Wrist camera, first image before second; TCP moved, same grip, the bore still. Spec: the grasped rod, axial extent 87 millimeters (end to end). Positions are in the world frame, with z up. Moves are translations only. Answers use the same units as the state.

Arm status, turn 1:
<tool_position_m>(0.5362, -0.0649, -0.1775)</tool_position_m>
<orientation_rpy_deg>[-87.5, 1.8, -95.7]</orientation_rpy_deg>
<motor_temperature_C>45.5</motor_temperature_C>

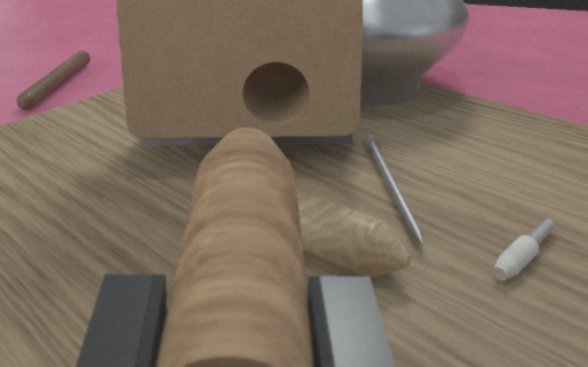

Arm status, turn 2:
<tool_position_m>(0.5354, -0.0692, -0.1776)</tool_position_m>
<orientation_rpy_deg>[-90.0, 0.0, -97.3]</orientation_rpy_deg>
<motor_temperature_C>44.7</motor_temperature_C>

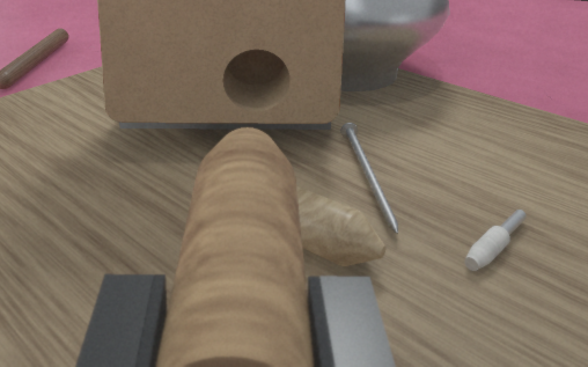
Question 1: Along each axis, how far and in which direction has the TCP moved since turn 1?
(-0.0008, -0.0043, -0.0001)
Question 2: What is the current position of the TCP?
(0.5354, -0.0692, -0.1776)
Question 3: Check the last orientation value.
[-90.0, 0.0, -97.3]
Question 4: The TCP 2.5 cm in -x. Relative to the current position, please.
(-0.0250, 0.0000, 0.0000)
